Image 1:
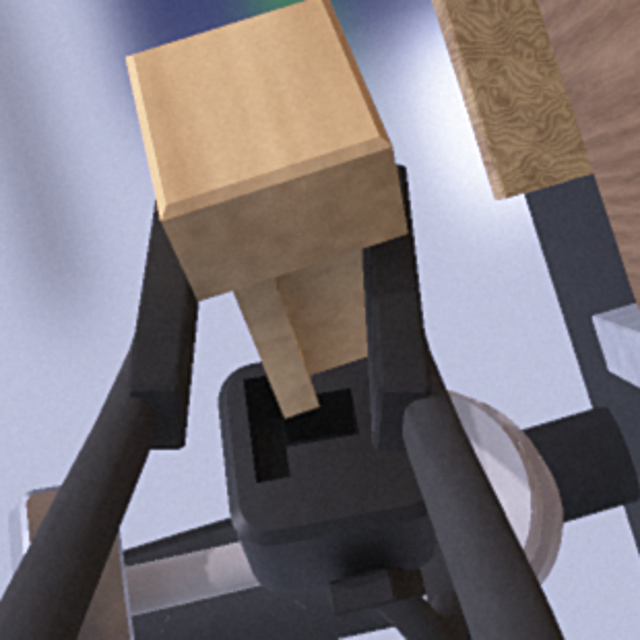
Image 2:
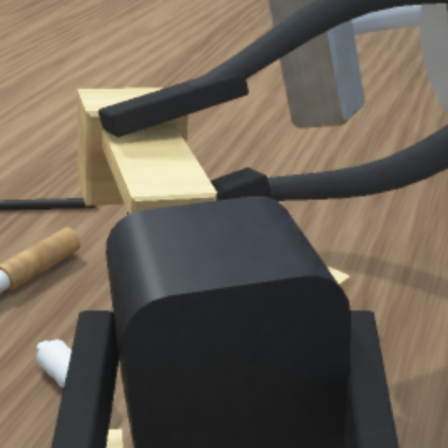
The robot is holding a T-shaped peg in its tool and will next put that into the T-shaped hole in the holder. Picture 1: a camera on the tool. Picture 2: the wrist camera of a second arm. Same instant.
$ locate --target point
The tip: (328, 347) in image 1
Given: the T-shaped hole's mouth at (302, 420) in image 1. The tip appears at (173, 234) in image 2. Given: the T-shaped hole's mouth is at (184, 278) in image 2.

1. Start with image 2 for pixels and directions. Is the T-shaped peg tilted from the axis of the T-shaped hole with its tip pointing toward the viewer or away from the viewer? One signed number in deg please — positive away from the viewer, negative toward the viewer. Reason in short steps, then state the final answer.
Tip at (173, 234)
50 mm back along its center line: (129, 142)
If it were straight, that would be at (145, 157)
The difference has a component of 18.9 px toward the viewer
At about 3.74 px/mm, that's 18.9 / 3.74 = 5.1 mm
Its rear end leans asin(5.1 / 50) = 6° that way, so its tip points away from the viewer
Answer: 6
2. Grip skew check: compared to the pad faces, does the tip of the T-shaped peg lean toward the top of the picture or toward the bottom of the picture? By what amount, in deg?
down, 10 degrees
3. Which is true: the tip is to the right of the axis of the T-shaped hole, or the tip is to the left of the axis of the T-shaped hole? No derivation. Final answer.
right
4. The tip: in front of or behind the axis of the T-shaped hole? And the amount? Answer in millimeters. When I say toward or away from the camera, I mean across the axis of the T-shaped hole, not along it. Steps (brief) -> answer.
Image 2: tip at (173, 234), T-shaped hole at (184, 278)
Image 1: tip at (328, 347), T-shaped hole at (302, 420)
Let g be the gap along the axis, d the offset away from image 2's camera, and s the offset to the right in image 2
s ≈ 0.9 mm
In image 2 it looks 9.2 mm out along the axis: 0.47 g - 0.88 d + 0.01 s = 9.2
In image 1 it looks 5.7 mm across the axis (right is positive): 0.97 d - 0.26 s = 5.7
Solving: g = 31.0 mm, d = 6.1 mm
Answer: behind, 6.1 mm
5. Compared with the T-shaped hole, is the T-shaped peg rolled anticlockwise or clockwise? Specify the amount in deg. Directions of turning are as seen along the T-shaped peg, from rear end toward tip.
anticlockwise, 7 degrees
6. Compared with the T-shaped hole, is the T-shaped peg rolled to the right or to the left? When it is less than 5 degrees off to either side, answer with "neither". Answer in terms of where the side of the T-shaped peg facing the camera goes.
right
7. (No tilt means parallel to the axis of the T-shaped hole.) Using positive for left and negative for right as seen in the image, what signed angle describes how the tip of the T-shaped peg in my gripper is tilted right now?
-3°
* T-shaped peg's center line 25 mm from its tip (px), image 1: (299, 254)
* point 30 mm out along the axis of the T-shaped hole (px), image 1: (287, 343)
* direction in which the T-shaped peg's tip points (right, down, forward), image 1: [0.16, 0.66, 0.73]
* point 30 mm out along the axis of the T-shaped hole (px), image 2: (160, 212)
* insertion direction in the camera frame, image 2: [0.21, 0.41, -0.89]
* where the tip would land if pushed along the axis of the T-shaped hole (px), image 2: (199, 306)
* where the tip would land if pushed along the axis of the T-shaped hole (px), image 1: (338, 426)
